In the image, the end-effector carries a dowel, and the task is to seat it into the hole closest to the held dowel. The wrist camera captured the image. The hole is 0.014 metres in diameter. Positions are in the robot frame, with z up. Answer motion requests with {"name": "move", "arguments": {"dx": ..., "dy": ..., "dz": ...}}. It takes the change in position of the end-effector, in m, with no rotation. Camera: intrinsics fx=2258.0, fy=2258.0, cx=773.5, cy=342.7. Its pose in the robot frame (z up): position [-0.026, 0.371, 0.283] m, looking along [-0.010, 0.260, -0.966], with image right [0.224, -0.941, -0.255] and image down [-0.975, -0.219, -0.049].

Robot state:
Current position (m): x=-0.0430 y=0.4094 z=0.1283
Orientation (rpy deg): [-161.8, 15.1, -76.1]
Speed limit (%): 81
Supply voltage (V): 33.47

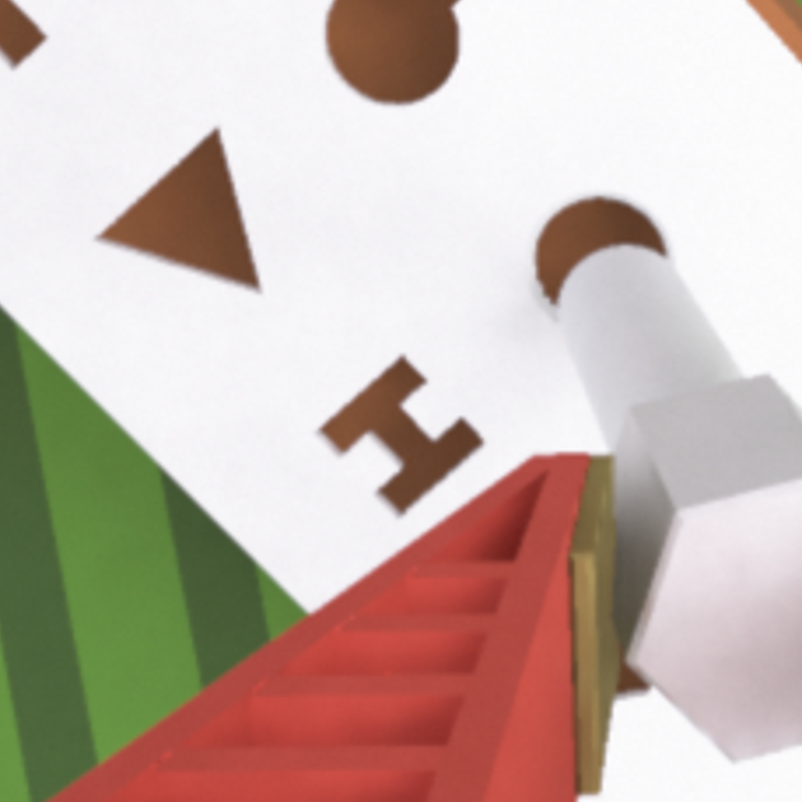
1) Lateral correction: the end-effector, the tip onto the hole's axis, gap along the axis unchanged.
{"name": "move", "arguments": {"dx": 0.0011, "dy": 0.0032, "dz": 0.0014}}
